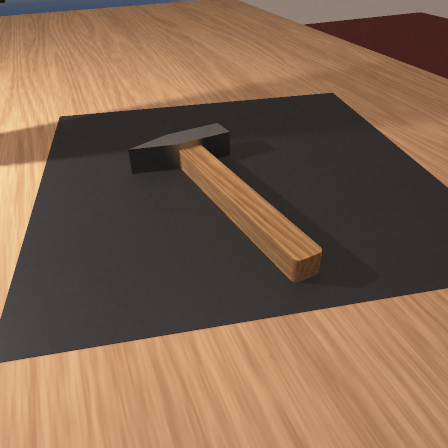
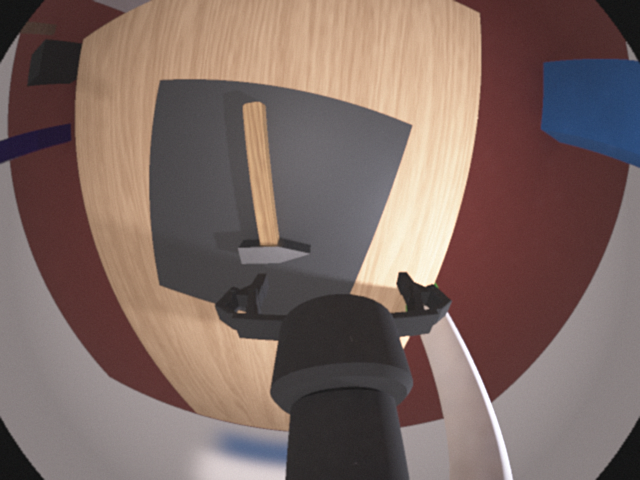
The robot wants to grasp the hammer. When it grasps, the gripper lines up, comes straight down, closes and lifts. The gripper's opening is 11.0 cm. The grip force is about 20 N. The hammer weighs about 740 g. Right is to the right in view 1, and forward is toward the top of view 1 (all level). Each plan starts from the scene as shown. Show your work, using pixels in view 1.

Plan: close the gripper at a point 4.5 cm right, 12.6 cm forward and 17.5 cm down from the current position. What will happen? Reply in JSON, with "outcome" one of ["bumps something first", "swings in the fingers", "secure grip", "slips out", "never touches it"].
Open fingertips: [136, 150] and [221, 131]
Their height above the table: 1.5 cm
Way in: clear.
The fingers overlap it by 1.5 cm from their tips.
They meet a corner or a slope.
That's too steep for friction to hold.
Answer: {"outcome": "slips out"}

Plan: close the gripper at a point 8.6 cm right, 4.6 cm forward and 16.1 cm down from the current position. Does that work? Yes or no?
Open fingertips: [161, 173] and [257, 149]
Their height above the table: 2.9 cm
Way in: clear.
Between the pads: nothing. They close 0.6 cm short of it.
Answer: No
